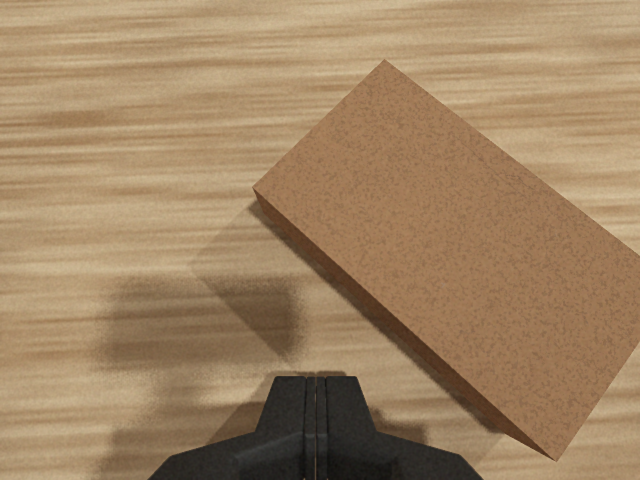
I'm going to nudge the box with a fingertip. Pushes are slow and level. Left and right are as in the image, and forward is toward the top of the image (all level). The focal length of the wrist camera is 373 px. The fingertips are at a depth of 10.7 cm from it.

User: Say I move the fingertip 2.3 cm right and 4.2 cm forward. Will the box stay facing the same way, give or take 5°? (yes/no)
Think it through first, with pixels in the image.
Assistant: The push goes from [315, 397] to [388, 254].
In the image, it goes mostly up.
The center of mass is at [444, 244]. Projected to the push's height, it's at [440, 247].
The push's line passes left of the center of mass.
Pushing up, left of the center of mass, turns it clockwise.
Answer: no
